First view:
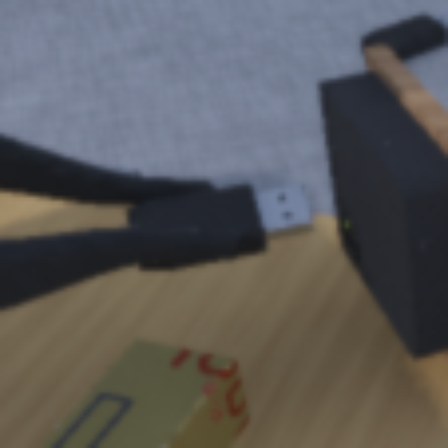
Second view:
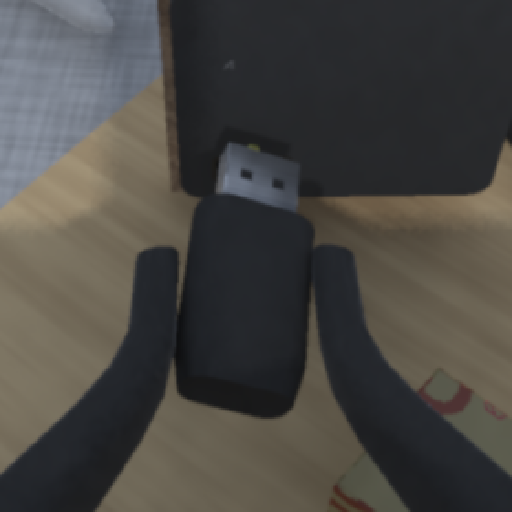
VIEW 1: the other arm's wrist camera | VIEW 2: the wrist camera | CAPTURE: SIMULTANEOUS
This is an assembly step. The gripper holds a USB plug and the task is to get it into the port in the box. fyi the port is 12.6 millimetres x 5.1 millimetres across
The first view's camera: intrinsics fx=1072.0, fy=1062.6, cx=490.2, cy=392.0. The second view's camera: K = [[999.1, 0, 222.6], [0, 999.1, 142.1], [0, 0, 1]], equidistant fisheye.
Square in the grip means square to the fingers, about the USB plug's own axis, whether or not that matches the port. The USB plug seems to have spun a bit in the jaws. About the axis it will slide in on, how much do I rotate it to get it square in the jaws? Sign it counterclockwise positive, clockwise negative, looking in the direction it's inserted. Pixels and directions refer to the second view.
20°
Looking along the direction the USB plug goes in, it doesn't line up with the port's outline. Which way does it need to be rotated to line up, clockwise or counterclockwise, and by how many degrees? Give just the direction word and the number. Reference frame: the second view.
counterclockwise 20
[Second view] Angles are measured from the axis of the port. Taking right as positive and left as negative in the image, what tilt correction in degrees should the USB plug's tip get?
-6°
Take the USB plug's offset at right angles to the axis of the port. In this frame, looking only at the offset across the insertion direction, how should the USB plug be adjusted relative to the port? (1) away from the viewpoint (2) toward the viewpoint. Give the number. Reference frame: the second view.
1
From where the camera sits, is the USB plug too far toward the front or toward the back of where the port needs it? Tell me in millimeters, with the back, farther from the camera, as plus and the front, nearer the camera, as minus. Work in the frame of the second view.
-14.0 mm
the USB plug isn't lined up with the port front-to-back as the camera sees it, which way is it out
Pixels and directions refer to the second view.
forward, toward the camera
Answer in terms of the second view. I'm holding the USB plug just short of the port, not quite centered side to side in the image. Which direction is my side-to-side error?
Rightward.
